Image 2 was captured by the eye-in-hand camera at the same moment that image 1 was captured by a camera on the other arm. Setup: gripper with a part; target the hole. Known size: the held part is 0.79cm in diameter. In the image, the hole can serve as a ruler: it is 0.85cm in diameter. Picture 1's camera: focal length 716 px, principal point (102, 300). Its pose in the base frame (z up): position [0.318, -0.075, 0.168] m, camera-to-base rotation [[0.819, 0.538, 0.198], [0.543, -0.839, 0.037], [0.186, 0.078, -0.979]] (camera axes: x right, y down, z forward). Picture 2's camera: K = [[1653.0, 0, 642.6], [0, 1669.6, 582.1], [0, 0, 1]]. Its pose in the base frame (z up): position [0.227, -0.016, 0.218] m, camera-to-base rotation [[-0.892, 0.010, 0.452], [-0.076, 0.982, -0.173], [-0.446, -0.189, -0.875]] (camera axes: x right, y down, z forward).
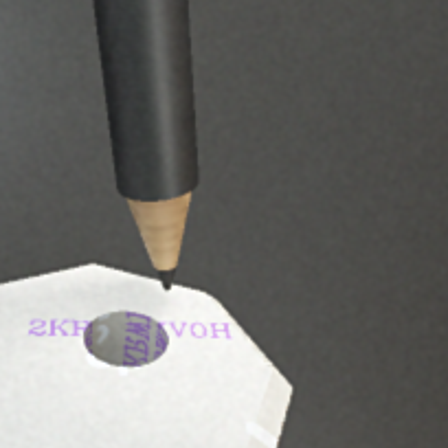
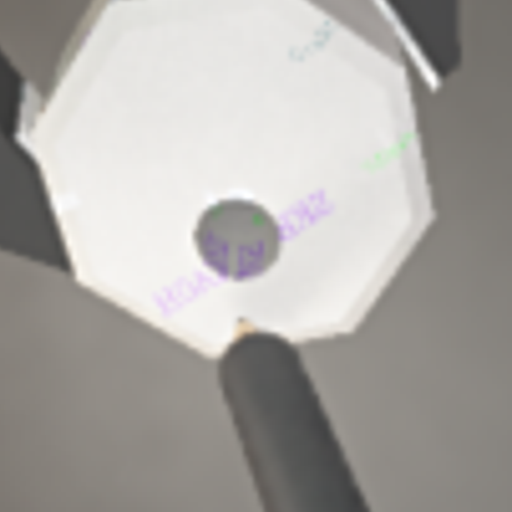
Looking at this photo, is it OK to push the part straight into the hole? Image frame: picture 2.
Not yet. Tilt the part's back end 10° to the left, pivoting on its leading end. Shift the part 0.7 mm to the left and 7.8 mm nearer to the camera. Then push it straight in.
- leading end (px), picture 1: (167, 288)
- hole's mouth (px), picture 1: (125, 338)
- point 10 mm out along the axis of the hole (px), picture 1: (130, 253)
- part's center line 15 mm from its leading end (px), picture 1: (154, 153)
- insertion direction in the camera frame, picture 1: [-0.02, 0.79, 0.61]
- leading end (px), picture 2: (240, 320)
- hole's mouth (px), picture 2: (238, 239)
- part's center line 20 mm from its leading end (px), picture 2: (275, 407)
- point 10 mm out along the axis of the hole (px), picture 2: (235, 278)
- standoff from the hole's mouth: 1.3 mm
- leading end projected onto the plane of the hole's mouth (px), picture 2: (240, 315)
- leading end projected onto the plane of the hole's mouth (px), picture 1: (166, 298)
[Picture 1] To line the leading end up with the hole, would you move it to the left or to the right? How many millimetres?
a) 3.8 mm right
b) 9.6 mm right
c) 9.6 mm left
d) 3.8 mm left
d
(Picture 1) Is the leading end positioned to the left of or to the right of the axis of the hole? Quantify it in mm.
3.8 mm right
